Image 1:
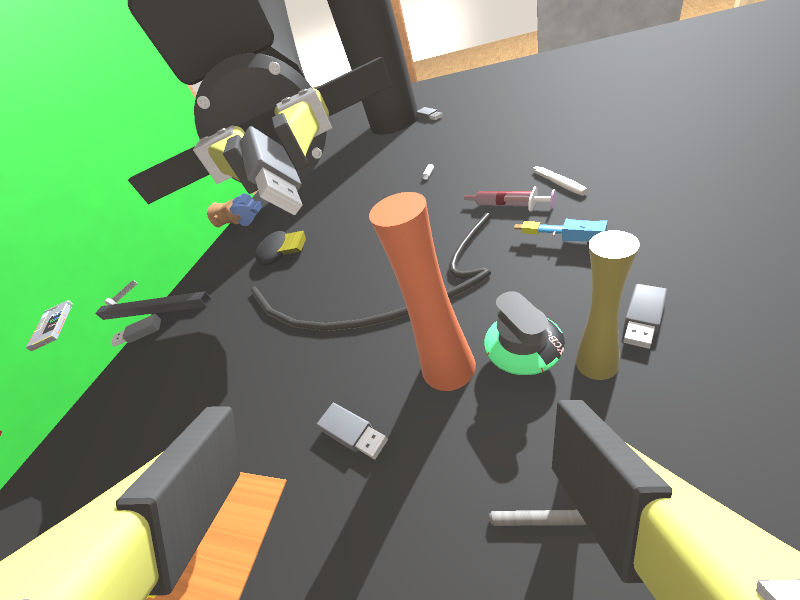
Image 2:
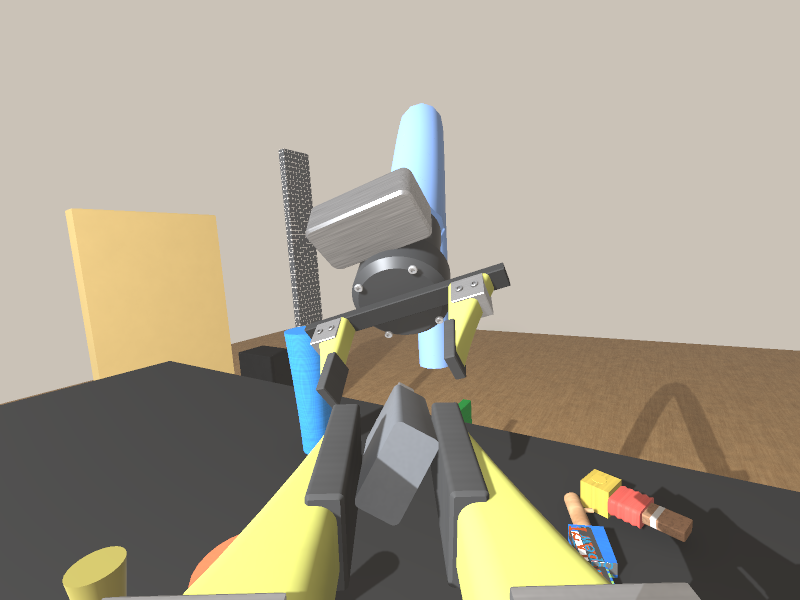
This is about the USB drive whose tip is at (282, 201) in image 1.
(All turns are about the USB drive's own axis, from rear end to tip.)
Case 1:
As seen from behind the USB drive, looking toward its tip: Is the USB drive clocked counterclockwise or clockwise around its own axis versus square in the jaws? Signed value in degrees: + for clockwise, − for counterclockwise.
29

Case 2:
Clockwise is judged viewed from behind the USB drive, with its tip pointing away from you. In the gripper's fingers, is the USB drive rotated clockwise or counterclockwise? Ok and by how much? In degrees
clockwise, 29 degrees

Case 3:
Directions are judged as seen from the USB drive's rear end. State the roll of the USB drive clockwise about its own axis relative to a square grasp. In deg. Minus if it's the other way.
29
